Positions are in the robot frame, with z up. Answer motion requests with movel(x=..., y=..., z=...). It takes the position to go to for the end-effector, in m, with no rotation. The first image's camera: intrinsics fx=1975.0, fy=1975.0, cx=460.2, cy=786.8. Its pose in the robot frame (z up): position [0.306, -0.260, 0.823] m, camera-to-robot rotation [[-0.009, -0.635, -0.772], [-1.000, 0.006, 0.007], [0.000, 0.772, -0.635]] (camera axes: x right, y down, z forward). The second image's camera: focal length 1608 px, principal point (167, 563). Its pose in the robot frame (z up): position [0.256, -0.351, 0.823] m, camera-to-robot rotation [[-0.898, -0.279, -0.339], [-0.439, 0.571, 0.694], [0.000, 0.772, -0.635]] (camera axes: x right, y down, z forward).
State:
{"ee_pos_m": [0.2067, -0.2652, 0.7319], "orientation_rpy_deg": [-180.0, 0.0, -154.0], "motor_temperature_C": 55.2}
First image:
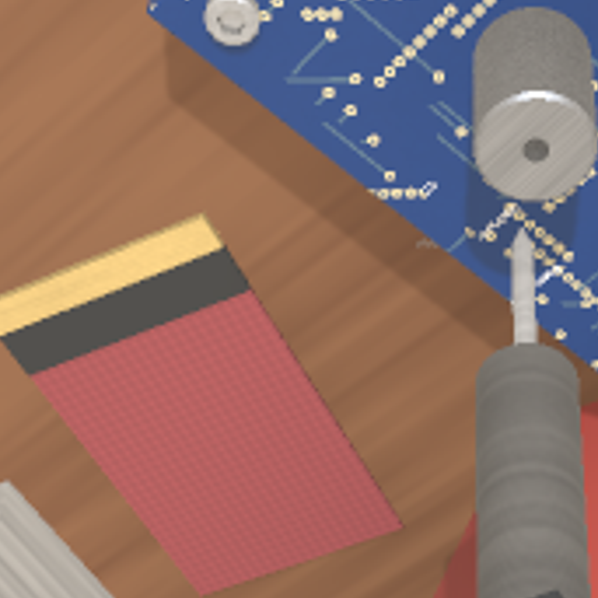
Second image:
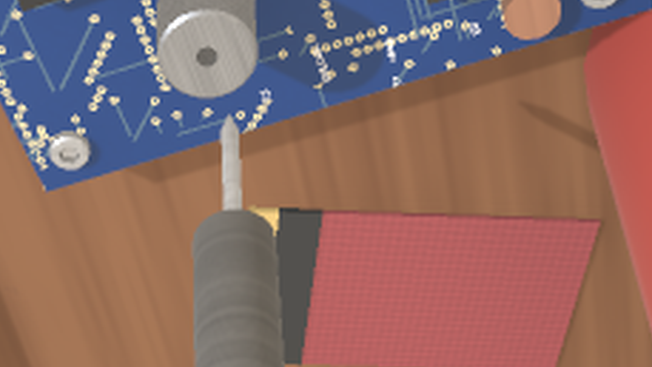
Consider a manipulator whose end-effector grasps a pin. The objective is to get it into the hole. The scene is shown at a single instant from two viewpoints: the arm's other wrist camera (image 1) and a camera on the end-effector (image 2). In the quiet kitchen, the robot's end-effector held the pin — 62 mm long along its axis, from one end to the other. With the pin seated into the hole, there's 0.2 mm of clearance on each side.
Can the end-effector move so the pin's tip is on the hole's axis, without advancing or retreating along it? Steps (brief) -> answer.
Now at [0.2067, -0.2652, 0.7319]
Move by [0.0031, -0.0013, 0.0000]
x: 0.2067 + 0.0031 = 0.2098
y: -0.2652 - 0.0013 = -0.2665
z: 0.7319 + 0.0000 = 0.7319
Answer: movel(x=0.2098, y=-0.2665, z=0.7319)
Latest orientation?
[-180.0, 0.0, -154.0]
